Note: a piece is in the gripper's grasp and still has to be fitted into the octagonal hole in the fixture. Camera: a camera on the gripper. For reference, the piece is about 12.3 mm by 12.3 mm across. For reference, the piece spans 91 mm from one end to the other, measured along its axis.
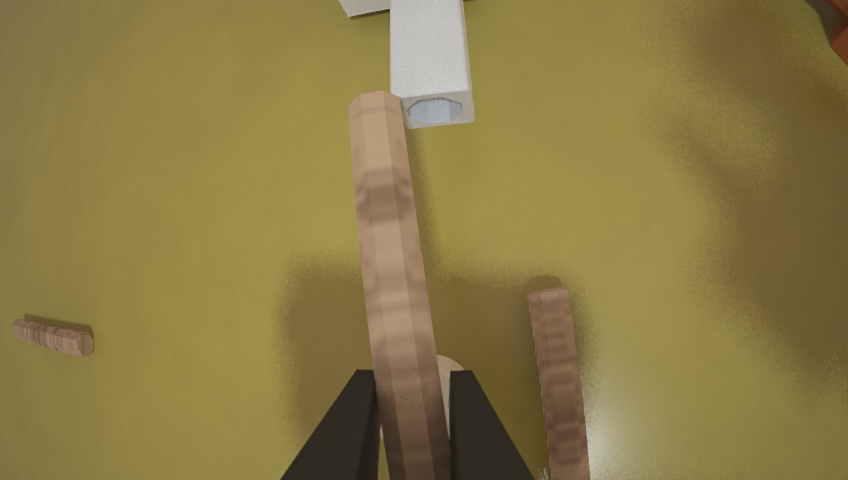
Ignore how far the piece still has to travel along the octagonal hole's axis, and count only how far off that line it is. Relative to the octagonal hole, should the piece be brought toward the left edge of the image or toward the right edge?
It should be brought toward the right edge.
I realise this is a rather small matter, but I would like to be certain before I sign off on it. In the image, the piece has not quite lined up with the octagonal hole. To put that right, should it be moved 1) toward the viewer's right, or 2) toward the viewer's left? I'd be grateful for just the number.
1
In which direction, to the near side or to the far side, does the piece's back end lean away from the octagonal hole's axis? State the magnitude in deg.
Near side, 8°
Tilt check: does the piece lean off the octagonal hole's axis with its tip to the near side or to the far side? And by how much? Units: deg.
Far side, 8°
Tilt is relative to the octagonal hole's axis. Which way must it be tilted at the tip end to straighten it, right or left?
right
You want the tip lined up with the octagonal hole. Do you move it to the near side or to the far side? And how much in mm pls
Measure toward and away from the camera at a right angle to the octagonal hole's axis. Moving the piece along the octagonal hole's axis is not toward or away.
Far side, 6.9 mm
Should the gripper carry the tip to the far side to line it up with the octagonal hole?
Yes
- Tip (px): (374, 104)
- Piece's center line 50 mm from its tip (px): (399, 314)
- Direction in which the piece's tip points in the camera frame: [-0.14, -0.95, 0.28]
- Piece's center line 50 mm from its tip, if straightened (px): (378, 317)
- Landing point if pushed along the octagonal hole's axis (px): (374, 100)
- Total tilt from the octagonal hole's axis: 10°
